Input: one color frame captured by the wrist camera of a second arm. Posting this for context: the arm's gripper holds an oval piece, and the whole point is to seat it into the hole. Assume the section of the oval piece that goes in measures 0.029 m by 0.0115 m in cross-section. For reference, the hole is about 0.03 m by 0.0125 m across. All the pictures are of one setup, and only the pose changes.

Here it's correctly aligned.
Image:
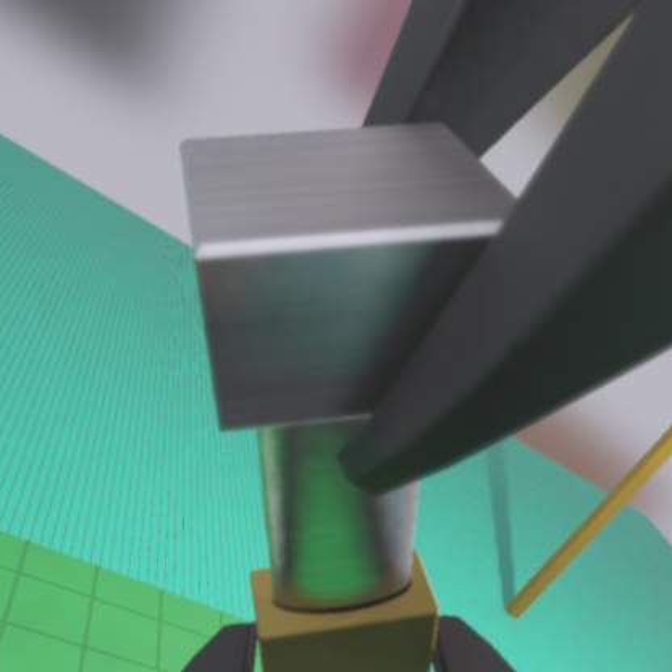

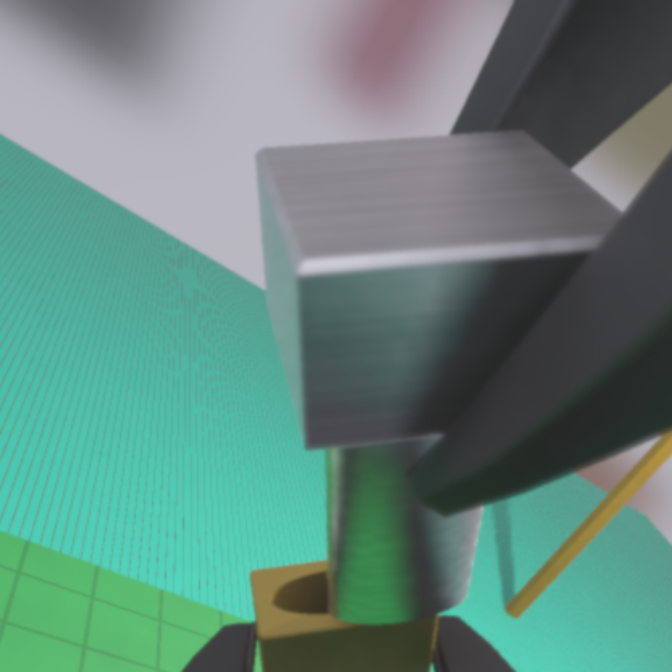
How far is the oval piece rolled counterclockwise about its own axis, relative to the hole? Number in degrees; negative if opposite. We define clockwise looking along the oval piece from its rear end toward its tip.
0

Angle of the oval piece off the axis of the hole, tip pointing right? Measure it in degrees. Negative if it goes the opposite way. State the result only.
0

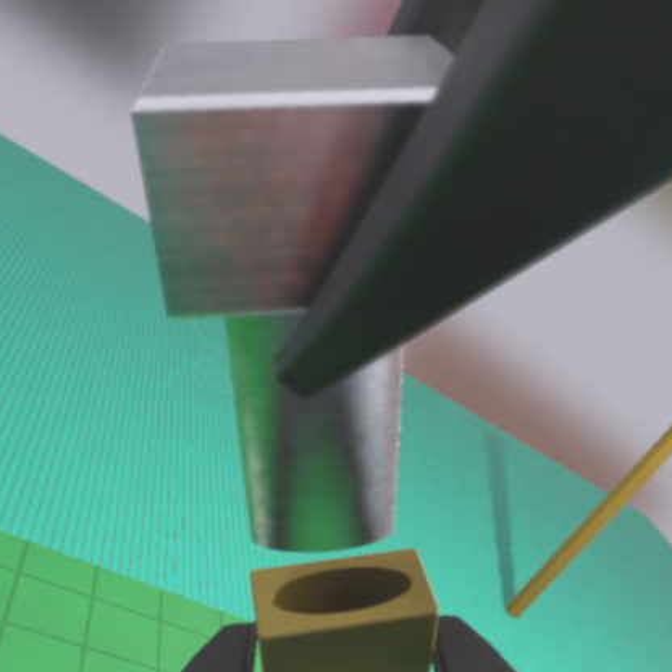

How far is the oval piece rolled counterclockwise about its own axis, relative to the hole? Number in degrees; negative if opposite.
-5

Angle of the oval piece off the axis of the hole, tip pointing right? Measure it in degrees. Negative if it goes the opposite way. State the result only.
0
